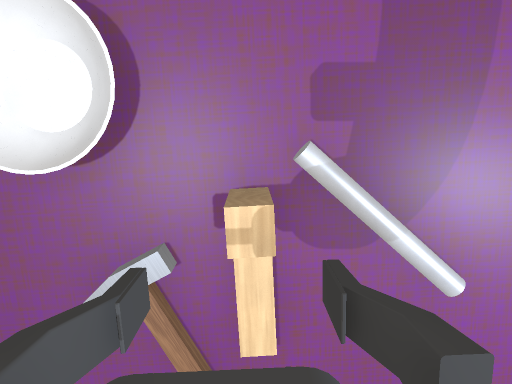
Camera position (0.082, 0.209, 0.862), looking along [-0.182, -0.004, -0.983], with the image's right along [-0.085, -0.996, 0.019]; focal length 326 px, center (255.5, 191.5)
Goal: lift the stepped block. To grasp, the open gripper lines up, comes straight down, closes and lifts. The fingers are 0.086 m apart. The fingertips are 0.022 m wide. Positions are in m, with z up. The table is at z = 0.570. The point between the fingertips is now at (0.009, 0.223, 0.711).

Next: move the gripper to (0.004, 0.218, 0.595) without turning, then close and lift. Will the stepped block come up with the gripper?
Yes

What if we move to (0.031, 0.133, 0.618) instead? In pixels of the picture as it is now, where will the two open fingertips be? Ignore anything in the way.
(298, 193) and (411, 189)

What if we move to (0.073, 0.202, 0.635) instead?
(199, 147) and (324, 142)

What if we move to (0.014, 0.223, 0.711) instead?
(147, 278) and (321, 271)

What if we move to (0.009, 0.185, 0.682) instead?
(228, 259) and (375, 253)

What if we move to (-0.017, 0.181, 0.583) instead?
(243, 243) and (339, 240)

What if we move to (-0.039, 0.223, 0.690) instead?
(171, 348) and (318, 341)

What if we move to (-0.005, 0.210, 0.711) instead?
(177, 312) and (348, 304)

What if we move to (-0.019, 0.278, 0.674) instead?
(83, 309) and (222, 303)
